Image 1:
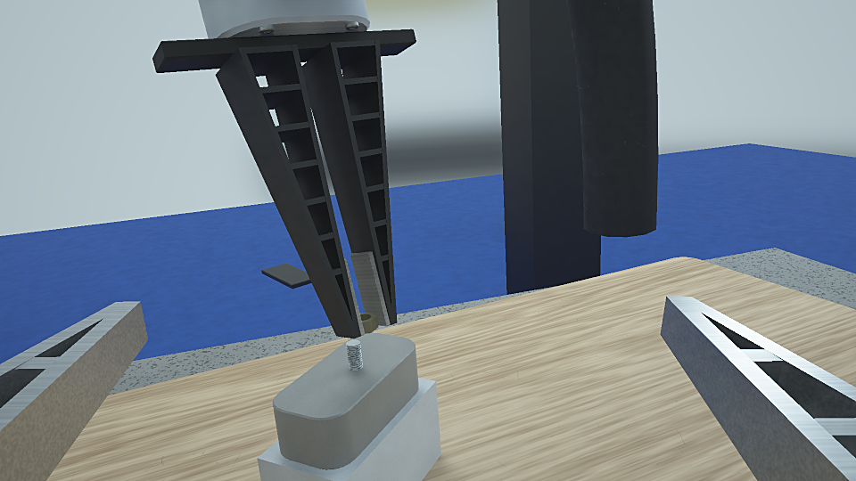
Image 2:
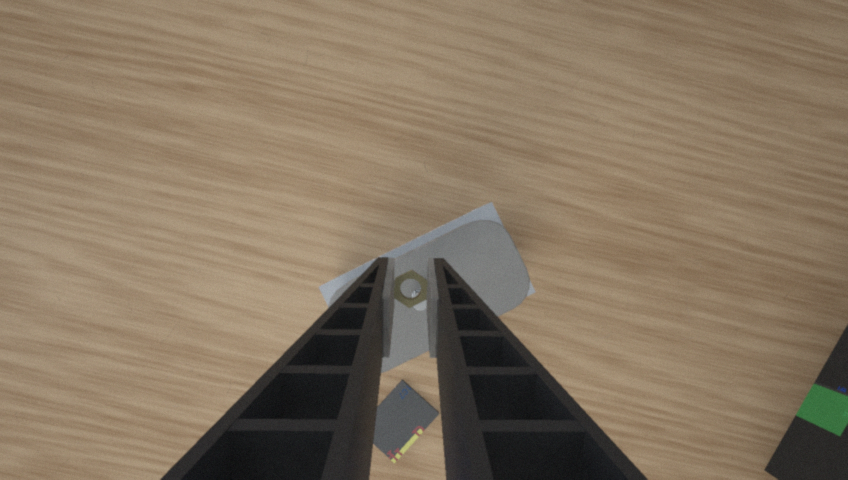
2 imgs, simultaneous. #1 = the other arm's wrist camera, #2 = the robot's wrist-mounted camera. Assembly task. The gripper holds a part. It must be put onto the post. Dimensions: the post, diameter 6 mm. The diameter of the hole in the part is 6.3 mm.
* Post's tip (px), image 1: [353, 342]
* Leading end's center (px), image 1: [364, 329]
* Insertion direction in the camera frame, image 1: [0.07, 0.96, 0.29]
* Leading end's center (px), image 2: [410, 287]
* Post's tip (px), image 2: [420, 301]
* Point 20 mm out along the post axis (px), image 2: [421, 312]
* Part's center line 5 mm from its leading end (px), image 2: [410, 289]
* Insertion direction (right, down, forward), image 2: [-0.02, -0.01, 1.00]
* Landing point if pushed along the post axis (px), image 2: [410, 284]
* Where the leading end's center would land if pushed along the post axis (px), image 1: [366, 344]
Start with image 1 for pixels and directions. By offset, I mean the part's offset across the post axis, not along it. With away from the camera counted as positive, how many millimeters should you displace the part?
3 mm
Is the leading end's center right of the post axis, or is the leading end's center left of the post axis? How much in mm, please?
Right, 5 mm
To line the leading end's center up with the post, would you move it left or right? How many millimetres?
Left, 5 mm
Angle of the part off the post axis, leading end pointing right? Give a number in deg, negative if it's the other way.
1
